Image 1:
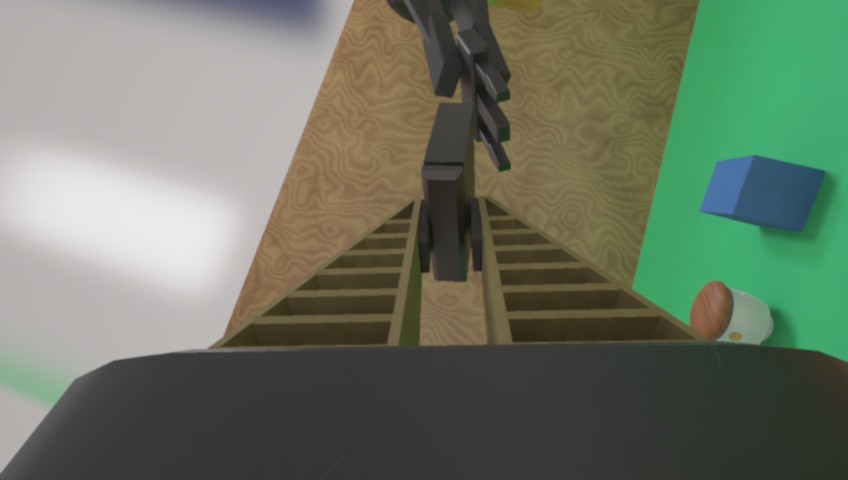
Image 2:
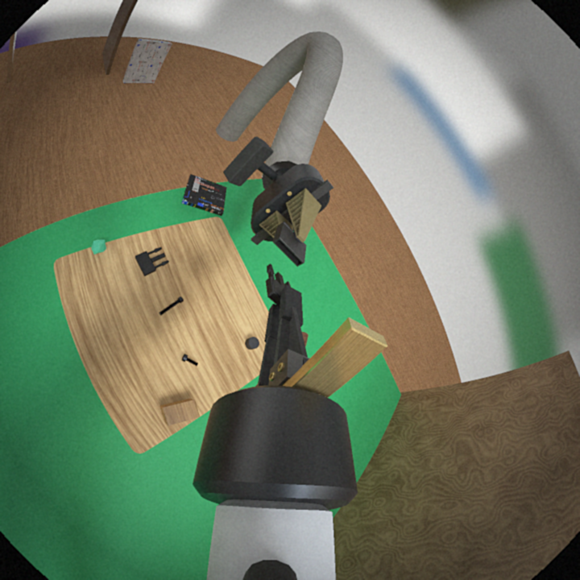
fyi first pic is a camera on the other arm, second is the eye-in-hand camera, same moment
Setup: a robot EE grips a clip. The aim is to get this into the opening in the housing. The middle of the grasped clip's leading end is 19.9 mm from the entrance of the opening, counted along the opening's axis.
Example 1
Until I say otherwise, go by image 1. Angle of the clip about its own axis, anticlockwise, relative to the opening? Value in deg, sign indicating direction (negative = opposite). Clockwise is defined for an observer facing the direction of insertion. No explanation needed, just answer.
-3
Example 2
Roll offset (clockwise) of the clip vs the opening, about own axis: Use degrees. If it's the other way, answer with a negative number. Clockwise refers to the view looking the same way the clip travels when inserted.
3
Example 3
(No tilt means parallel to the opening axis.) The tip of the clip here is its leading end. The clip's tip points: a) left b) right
b
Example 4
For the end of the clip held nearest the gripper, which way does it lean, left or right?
left
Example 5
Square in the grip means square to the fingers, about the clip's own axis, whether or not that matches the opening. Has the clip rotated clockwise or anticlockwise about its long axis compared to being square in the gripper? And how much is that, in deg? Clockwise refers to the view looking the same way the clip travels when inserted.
clockwise, 21 degrees
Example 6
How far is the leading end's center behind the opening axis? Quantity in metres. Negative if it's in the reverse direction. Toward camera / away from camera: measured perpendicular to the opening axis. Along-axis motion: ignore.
0.0023
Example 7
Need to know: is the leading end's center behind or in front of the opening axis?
behind
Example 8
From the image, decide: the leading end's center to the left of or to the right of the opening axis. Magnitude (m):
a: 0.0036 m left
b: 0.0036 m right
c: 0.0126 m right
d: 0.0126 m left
c
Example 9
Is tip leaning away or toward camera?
toward
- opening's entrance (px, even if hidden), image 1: (459, 160)
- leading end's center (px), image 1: (504, 134)
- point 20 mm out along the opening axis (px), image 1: (465, 123)
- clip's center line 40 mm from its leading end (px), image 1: (472, 83)
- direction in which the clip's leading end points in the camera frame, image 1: [0.17, 0.66, -0.73]
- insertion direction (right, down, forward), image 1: [-0.16, 0.70, -0.69]
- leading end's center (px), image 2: (278, 274)
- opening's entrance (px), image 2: (288, 253)
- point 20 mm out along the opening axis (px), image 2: (286, 266)
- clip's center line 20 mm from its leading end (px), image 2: (281, 287)
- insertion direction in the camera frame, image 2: [0.12, -0.73, 0.68]
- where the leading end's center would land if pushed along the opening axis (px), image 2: (281, 261)
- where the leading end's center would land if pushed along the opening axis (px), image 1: (501, 171)
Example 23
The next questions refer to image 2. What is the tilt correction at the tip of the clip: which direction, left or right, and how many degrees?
Right, 13°
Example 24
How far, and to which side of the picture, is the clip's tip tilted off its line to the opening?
13° to the left
